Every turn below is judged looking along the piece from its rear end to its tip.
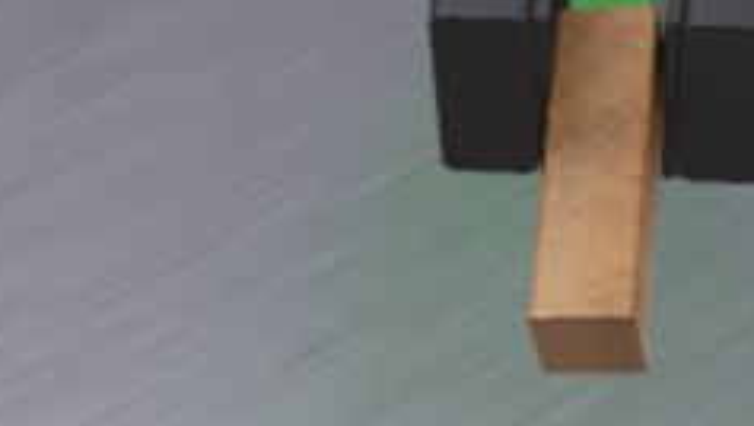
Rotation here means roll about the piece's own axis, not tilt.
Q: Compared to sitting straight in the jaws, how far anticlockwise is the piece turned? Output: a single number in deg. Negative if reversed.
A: -7
